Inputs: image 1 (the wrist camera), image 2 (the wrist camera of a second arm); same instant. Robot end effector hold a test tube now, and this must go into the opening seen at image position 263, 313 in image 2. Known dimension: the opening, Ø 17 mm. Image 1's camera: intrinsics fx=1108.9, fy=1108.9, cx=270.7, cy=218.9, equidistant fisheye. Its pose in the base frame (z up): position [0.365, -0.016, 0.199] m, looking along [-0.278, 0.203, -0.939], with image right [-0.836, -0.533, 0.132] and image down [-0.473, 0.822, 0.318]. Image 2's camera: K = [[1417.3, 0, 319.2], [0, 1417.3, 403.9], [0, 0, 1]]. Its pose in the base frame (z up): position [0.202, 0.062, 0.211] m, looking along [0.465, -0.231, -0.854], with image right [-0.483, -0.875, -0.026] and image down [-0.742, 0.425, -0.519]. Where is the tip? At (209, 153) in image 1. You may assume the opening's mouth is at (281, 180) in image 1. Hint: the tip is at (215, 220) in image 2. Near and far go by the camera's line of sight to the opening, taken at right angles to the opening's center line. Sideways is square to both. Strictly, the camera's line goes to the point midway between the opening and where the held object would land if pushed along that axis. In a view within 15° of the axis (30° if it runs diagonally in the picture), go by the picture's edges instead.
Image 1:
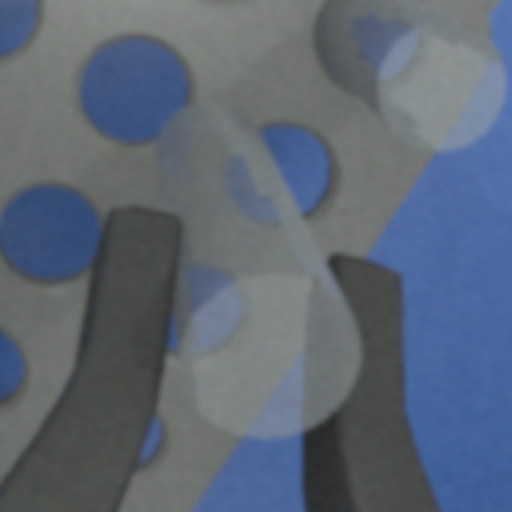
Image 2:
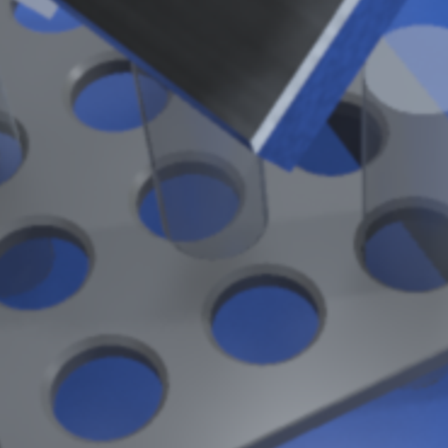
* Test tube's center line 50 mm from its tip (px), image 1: (246, 277)
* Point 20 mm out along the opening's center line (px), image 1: (300, 220)
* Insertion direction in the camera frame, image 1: [-0.13, -0.32, 0.94]
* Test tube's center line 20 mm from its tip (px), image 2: (203, 132)
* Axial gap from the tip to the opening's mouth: 8.1 mm
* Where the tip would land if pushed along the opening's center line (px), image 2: (220, 253)
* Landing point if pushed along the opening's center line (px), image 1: (205, 140)

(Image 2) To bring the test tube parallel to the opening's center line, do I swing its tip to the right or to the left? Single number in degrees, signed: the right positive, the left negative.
0

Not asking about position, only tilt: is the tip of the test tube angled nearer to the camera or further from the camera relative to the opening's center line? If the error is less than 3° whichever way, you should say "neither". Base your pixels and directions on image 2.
neither

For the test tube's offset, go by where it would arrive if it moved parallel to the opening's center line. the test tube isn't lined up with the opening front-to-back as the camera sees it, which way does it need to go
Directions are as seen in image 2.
forward, toward the camera

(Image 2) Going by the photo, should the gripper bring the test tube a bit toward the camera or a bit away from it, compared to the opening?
A bit toward the camera, 12.7 mm.
